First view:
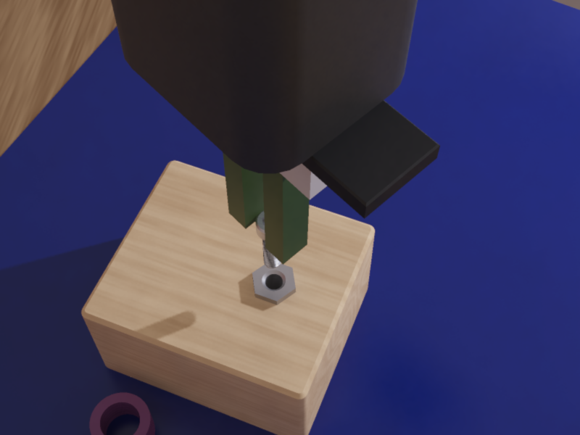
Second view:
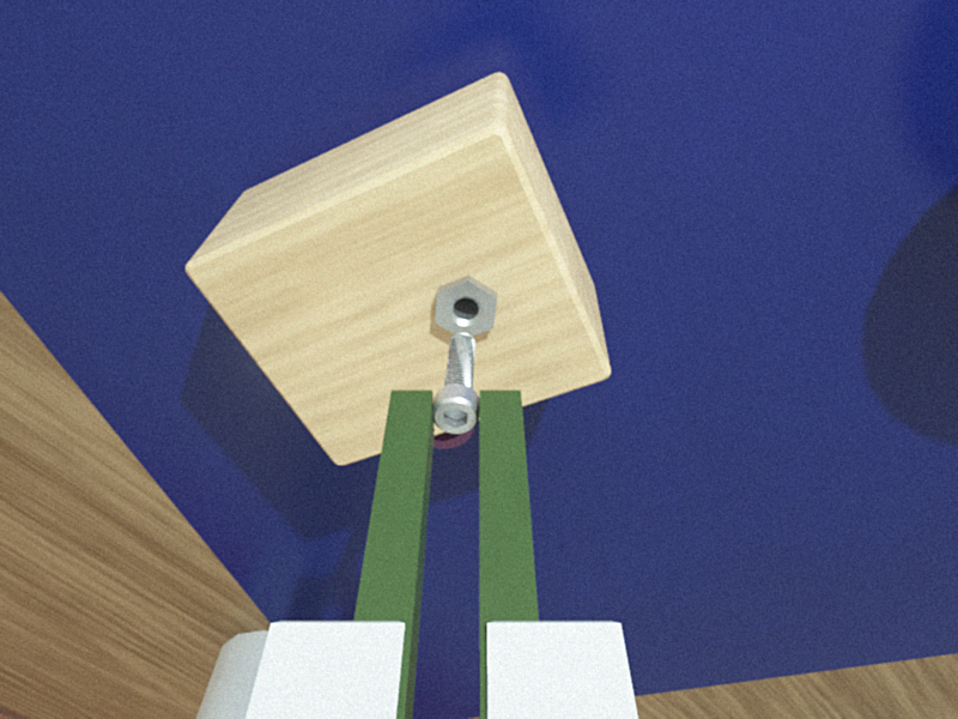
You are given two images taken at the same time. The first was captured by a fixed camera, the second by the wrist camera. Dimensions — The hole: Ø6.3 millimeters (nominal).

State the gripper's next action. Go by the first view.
It's lined up and straight, so guide it straight in.
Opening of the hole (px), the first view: [273, 280]
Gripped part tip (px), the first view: [272, 261]
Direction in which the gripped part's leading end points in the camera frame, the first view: [0.01, 0.54, 0.84]
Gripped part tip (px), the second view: [462, 343]
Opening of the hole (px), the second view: [465, 311]
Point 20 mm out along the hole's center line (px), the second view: [461, 359]
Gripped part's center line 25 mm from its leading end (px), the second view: [455, 414]
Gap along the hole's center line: 13.5 mm
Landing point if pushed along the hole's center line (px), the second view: [465, 311]
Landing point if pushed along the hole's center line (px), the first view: [273, 280]
